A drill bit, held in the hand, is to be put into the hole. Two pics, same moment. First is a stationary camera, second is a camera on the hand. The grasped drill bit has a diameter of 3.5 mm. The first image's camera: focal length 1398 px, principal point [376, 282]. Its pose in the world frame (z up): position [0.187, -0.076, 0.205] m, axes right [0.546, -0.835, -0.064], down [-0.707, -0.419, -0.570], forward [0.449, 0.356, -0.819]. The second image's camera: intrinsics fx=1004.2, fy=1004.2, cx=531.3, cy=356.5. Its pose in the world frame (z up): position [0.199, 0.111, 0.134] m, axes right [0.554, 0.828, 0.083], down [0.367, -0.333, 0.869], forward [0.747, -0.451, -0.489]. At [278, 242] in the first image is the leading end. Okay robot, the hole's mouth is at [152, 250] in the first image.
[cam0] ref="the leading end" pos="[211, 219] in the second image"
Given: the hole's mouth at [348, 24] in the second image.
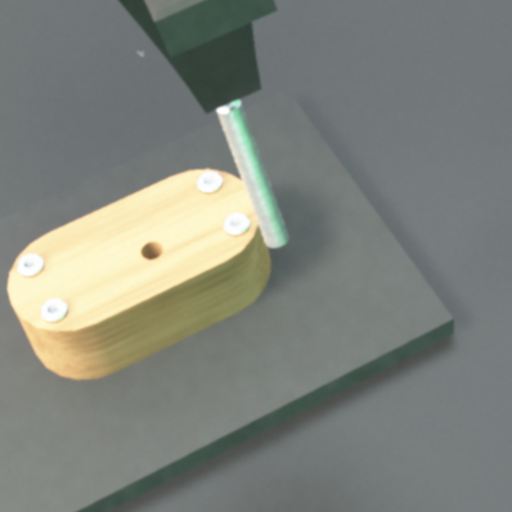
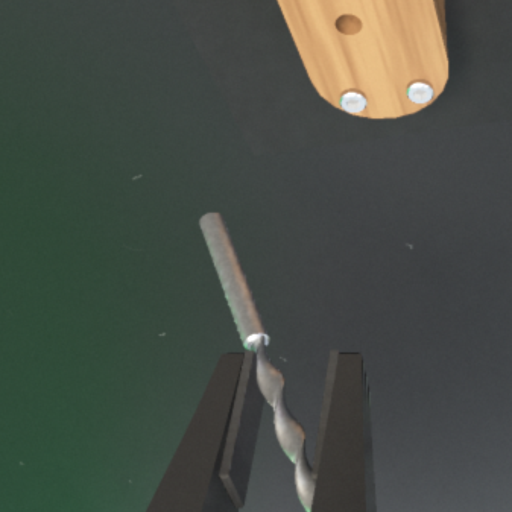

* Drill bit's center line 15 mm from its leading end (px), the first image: [247, 158]
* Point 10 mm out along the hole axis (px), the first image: [139, 213]
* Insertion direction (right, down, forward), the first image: [0.06, 0.57, 0.82]
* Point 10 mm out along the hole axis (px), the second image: [348, 75]
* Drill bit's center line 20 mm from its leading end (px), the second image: [248, 320]
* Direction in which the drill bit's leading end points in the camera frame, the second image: [-0.42, -0.76, 0.49]
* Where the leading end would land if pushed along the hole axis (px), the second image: [220, 115]
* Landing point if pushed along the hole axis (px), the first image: [293, 317]

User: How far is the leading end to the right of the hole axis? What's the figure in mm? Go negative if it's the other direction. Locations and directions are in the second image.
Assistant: -17.9

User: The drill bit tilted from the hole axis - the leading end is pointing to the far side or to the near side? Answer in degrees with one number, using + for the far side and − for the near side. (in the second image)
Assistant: +8

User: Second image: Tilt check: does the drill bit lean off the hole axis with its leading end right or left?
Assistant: Left

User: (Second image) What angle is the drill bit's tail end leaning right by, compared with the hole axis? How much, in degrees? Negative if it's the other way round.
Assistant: +18

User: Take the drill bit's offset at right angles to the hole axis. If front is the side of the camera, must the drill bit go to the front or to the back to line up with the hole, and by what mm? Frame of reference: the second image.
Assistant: To the front, 21.7 mm.

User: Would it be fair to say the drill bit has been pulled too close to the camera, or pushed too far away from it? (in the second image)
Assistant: pushed
